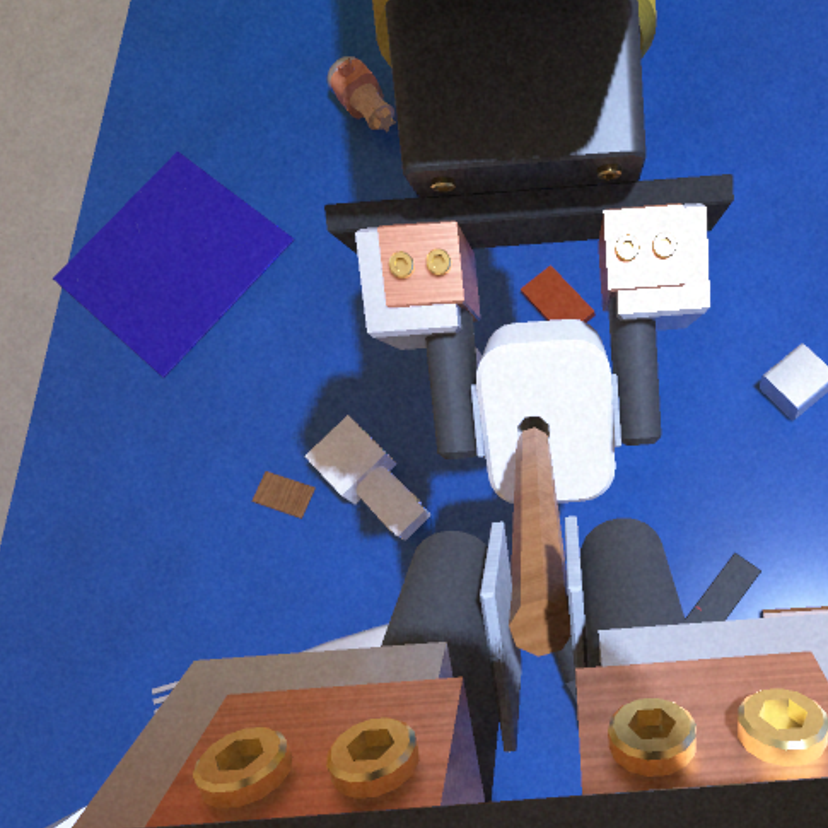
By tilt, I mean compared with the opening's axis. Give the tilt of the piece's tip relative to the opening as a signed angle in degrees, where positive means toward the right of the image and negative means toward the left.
-1.6°
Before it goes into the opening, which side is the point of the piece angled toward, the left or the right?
It's angled toward the left.
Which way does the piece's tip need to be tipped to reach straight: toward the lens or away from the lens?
Toward the lens, by 4.9°.
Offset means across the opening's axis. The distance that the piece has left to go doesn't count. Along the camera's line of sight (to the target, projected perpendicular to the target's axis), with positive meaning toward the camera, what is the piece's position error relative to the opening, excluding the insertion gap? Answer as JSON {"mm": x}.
{"mm": 1}
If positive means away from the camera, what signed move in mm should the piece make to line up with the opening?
+1 mm
